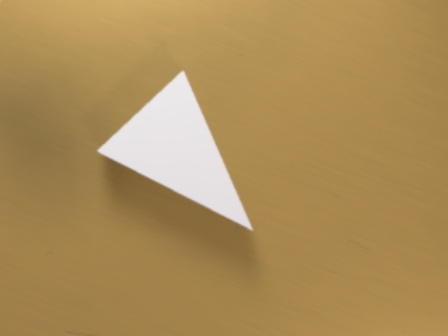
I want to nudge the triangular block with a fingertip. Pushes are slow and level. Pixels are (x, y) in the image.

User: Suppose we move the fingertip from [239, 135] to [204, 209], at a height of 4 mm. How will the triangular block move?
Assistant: It slides, and turns clockwise by about 35° (seen from above).
